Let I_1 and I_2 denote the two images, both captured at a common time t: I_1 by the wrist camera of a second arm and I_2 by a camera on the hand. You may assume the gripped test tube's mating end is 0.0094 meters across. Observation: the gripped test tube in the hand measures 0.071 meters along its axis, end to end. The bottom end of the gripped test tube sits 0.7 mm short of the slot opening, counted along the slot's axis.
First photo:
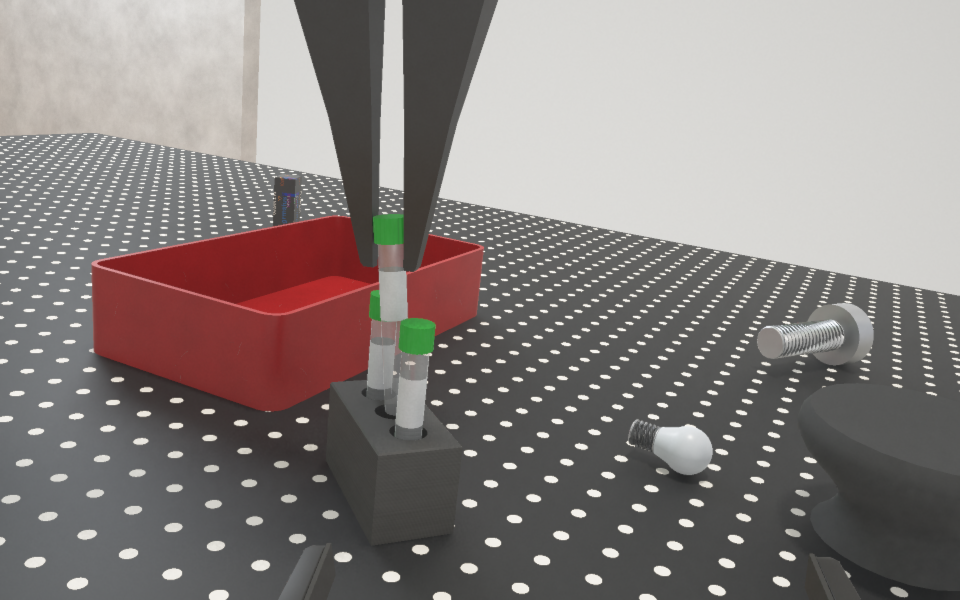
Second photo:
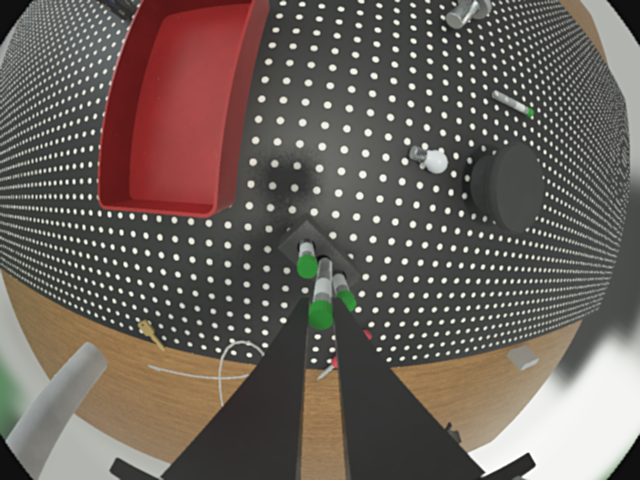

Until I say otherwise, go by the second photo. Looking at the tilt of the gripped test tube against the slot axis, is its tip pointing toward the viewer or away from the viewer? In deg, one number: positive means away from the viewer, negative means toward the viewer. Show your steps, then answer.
Tip at (325, 263)
50 mm back along its center line: (322, 297)
If it were straight, that would be at (334, 297)
The difference has a component of 2.3 px toward the viewer
At about 1.58 px/mm, that's 2.3 / 1.58 = 1.5 mm
Its tail end leans asin(1.5 / 50) = 2° that way, so its tip points away from the viewer
Final answer: 2
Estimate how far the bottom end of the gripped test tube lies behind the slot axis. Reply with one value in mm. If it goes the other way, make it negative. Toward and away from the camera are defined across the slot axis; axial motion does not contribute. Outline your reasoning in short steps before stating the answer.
The second photo: tip at (325, 263), slot at (322, 263)
The first photo: tip at (397, 411), slot at (392, 411)
Let g be the gap along the axis, d the offset away from the second photo's camera, and s the offset to the right in the second photo
s ≈ 1.9 mm
In the second photo it looks 0.8 mm out along the axis: 0.38 g + 0.93 d - 0.01 s = 0.8
In the first photo it looks 0.3 mm out along the axis: 0.91 g - 0.4 d - 0.07 s = 0.3
Solving: g = 0.7 mm, d = 0.6 mm
Final answer: 0.6
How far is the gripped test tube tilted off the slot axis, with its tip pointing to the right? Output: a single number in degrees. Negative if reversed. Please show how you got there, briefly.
Tip at (325, 263)
50 mm back along its center line: (322, 297)
If it were straight, that would be at (334, 297)
The difference has a component of 11.3 px to the left
At about 1.86 px/mm, that's 11.3 / 1.86 = 6.1 mm
Its tail end leans asin(6.1 / 50) = 7° that way, so its tip points to the right
Final answer: 7
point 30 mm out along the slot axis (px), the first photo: (399, 333)
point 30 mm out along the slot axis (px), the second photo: (326, 280)
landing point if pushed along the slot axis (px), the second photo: (325, 263)
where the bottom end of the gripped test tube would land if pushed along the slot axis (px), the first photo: (397, 412)
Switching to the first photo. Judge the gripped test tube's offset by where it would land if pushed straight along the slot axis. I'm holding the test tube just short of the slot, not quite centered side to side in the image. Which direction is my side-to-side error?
Rightward.
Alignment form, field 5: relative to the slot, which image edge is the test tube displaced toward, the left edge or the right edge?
Right edge
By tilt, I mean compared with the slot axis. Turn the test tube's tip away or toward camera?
away
